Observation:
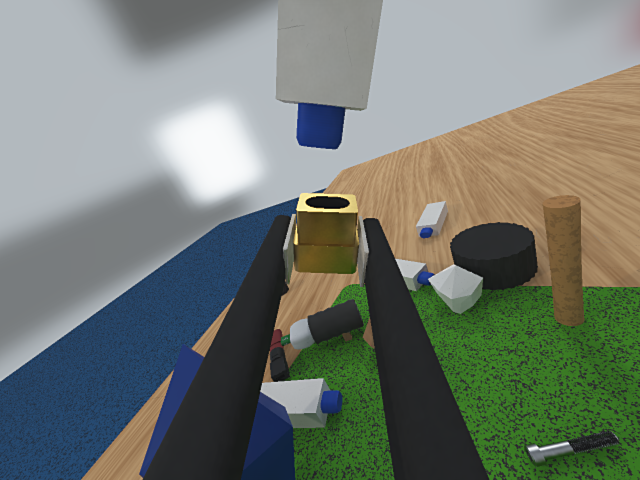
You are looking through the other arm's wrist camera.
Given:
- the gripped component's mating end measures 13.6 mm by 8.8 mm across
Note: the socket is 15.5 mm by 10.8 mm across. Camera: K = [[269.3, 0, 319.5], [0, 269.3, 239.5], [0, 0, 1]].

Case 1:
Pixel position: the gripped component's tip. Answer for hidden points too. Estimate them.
x=318, y=146
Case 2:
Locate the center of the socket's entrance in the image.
x=327, y=202
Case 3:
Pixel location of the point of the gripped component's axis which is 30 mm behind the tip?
x=329, y=24
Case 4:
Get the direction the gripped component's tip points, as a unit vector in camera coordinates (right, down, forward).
[-0.10, 0.91, 0.41]
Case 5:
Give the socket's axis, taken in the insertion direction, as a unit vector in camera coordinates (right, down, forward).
[-0.02, 0.85, 0.53]
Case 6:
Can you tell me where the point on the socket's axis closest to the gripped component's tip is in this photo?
x=329, y=145
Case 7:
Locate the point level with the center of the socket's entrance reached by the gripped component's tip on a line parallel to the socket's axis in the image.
x=317, y=204
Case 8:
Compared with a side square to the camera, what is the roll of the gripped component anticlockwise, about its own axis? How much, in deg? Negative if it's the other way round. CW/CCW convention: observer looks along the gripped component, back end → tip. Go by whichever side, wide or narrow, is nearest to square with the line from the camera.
-2
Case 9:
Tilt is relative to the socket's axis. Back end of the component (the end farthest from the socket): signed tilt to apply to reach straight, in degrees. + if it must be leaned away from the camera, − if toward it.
-8°
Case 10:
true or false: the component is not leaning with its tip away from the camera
true
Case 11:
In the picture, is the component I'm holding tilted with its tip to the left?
Yes
